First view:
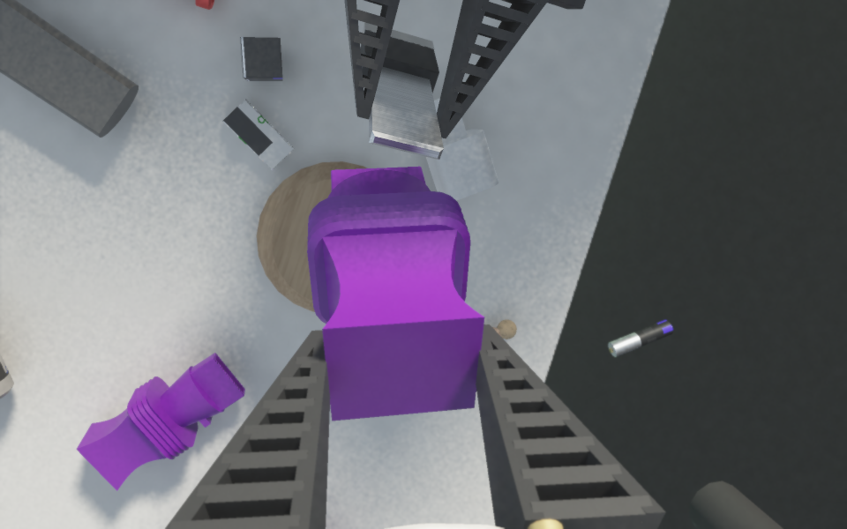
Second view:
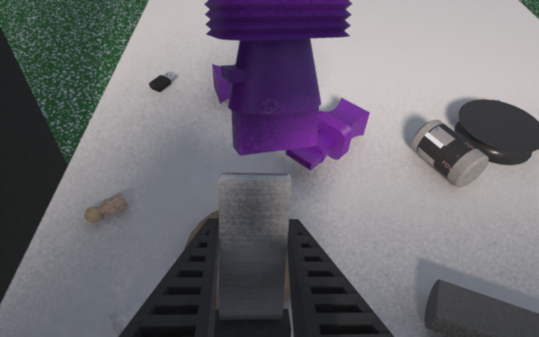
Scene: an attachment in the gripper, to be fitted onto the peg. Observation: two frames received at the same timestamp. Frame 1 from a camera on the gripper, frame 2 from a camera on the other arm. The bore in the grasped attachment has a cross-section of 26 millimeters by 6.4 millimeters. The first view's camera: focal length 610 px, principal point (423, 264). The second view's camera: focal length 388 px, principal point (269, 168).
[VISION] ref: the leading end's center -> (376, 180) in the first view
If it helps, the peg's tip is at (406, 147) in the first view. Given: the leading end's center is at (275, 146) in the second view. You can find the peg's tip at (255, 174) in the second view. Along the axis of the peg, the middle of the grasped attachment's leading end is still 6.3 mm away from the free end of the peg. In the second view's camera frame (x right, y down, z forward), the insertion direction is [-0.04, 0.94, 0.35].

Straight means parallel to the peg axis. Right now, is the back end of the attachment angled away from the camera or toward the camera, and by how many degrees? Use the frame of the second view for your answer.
Toward the camera, 3 degrees

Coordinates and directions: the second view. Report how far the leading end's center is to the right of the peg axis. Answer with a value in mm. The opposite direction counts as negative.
6

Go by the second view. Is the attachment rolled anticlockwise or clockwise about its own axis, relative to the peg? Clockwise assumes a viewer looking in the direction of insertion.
anticlockwise

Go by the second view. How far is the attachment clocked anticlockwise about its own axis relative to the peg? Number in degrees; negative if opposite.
16

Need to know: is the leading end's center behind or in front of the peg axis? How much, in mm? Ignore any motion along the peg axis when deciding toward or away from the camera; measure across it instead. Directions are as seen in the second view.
11 mm behind

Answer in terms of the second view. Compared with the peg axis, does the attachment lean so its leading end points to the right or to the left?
right
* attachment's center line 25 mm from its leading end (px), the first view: (383, 223)
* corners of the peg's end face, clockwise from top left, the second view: (222, 172), (287, 173), (288, 175), (222, 174)
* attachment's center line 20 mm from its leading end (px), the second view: (275, 90)
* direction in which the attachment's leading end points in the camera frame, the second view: [0.00, 0.92, 0.39]
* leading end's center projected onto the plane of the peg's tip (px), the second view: (274, 163)
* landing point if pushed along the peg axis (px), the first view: (376, 170)

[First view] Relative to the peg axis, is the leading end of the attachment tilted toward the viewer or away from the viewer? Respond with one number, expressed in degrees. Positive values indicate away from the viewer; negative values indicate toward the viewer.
1

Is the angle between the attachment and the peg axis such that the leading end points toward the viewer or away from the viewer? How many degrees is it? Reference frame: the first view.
1° away
